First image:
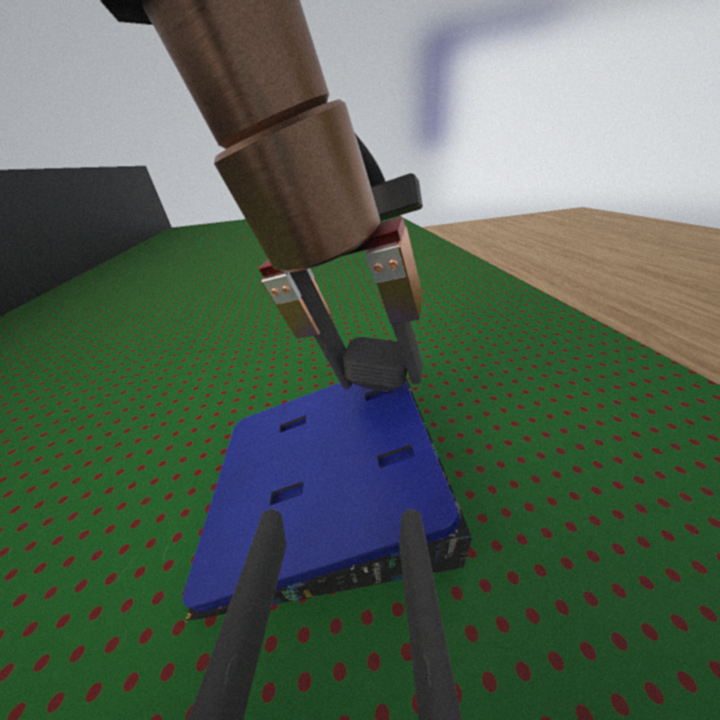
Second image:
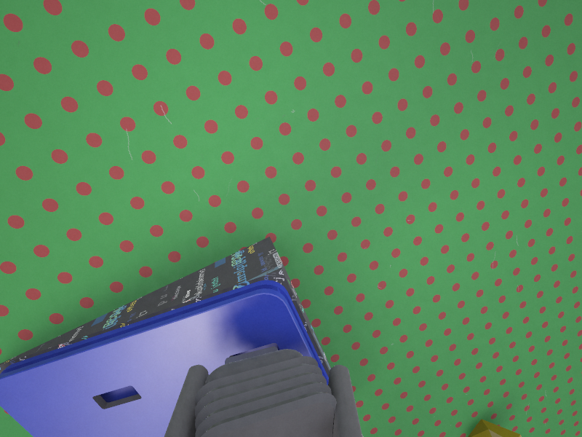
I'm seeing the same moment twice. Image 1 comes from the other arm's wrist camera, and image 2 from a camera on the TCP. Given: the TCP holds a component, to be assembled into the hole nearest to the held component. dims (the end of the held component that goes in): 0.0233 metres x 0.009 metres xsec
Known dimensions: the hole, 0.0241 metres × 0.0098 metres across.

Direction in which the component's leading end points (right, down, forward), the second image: [-0.31, -0.34, 0.89]
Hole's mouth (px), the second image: [256, 357]
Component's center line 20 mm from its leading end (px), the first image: [376, 368]
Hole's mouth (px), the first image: [378, 392]
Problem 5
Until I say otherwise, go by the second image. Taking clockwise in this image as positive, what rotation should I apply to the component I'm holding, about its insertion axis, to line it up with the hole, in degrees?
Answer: -22°
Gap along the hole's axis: 4.3 mm
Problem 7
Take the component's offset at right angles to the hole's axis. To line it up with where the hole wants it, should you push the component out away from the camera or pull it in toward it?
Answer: Push out
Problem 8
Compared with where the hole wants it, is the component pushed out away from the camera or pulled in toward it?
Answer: Pulled in
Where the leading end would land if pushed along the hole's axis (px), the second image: [253, 351]
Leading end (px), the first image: [376, 386]
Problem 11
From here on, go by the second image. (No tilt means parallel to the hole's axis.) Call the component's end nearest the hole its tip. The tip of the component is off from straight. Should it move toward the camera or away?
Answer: toward
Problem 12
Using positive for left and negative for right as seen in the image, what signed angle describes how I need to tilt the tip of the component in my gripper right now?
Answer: -19°
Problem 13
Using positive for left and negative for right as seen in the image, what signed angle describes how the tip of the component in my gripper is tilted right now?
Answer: 19°
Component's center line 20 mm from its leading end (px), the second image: [261, 399]
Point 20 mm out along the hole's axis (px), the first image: [370, 375]
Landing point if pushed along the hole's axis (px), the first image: [377, 389]
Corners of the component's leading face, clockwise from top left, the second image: [225, 358], [275, 345], [275, 360], [227, 373]
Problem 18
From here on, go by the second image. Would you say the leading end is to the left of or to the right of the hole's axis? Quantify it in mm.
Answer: 1.8 mm left
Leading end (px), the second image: [251, 359]
